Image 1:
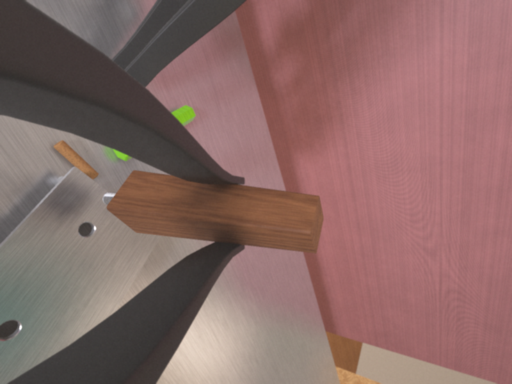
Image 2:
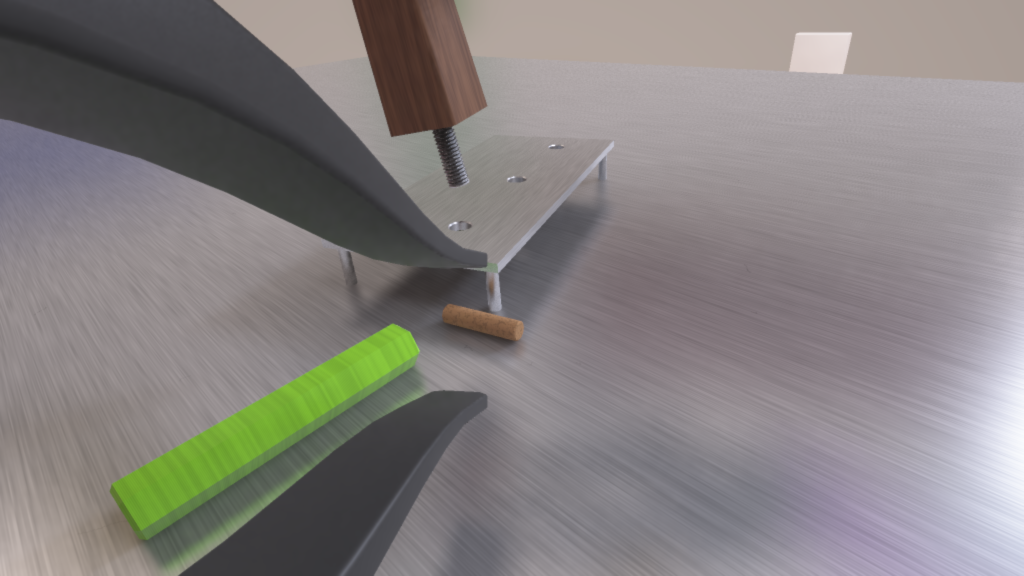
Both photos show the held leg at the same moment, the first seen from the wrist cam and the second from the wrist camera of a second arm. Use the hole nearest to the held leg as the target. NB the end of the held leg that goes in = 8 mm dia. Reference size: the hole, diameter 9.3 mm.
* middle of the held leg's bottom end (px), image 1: (108, 198)
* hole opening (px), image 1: (87, 229)
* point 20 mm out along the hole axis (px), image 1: (102, 232)
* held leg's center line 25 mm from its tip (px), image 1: (138, 202)
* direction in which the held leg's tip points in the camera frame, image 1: [-0.90, -0.07, 0.42]
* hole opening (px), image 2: (460, 225)
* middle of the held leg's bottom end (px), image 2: (459, 184)
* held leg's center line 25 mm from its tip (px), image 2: (438, 114)
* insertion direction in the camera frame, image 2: [0.07, 0.87, 0.49]
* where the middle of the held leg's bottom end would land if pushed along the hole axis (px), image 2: (466, 245)
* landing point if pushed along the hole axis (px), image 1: (89, 197)
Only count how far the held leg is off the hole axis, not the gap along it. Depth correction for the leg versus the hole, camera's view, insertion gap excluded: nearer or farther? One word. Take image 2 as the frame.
farther
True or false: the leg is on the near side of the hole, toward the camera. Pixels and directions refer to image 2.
True
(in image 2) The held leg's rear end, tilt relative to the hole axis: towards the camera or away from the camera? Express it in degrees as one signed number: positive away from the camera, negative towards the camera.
3
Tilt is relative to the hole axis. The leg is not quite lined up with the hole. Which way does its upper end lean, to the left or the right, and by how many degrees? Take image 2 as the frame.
To the left, 10°
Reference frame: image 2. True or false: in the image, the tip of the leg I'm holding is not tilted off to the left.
True
